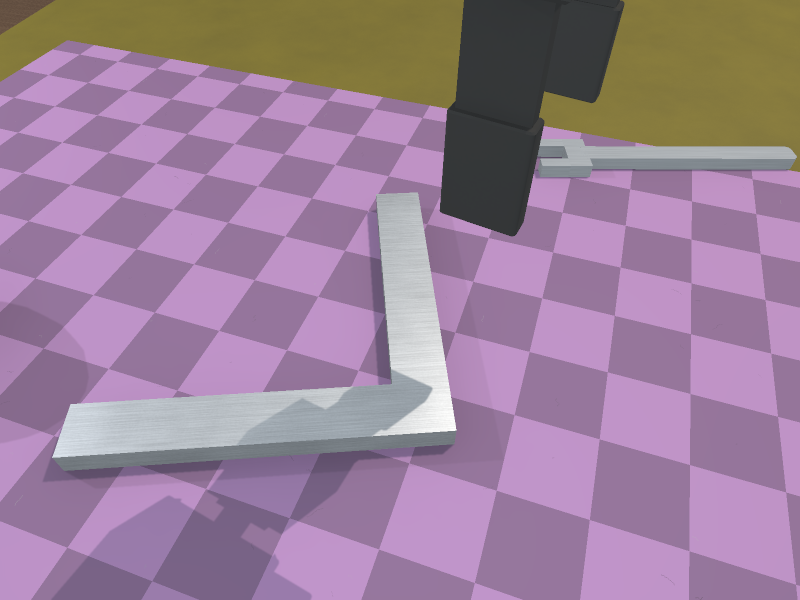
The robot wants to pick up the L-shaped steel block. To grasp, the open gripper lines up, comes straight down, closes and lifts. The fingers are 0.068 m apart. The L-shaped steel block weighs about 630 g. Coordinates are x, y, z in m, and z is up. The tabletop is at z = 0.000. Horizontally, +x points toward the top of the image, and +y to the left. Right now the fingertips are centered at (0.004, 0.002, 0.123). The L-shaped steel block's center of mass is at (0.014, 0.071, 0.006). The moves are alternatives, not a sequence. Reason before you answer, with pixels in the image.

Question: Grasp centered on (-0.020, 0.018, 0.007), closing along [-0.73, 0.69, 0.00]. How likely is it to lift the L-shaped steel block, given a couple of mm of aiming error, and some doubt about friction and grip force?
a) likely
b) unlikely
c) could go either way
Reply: Open fingertips: (397, 468) and (501, 367)
Their height above the table: 0.007 m
Way in: clear.
The fingers overlap it by 0.004 m from their tips.
They meet a corner or a slope.
That's too steep for friction to hold.
Answer: b

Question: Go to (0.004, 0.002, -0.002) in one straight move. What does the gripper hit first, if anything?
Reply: Path of the gripper's tip: (528, 146) to (483, 380)
Height above the table: 0.123 m to -0.002 m
After 0.113 m, a finger hits the L-shaped steel block at (432, 415).
Answer: The L-shaped steel block

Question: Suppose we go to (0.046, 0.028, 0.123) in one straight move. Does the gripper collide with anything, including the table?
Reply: Path of the gripper's tip: (528, 146) to (439, 78)
Height above the table: 0.123 m to 0.123 m
Nothing is in the way.
Answer: No.

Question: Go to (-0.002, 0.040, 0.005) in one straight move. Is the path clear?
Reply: Path of the gripper's tip: (528, 146) to (400, 382)
Height above the table: 0.123 m to 0.005 m
After 0.118 m, a finger hits the L-shaped steel block at (426, 305).
Answer: No
